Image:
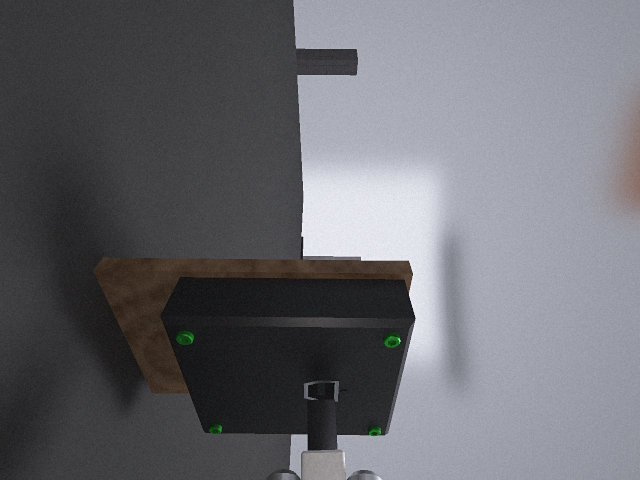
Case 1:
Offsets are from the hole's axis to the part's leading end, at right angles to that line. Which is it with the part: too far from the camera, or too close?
Too close to the camera, 2 mm.

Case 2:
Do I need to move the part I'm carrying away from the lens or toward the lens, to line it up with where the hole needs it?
I need to move it away from the lens.

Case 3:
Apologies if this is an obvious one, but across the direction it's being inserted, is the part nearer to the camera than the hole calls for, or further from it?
nearer

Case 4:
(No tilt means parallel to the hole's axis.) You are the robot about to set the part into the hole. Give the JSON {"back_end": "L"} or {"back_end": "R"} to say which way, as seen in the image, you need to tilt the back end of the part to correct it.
{"back_end": "L"}

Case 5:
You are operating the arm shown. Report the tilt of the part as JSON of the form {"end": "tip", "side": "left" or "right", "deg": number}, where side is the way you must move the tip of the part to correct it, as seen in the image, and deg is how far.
{"end": "tip", "side": "right", "deg": 2}

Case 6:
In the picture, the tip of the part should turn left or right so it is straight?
right

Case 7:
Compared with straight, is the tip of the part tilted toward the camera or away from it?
The tip is tilted 15° toward the camera.
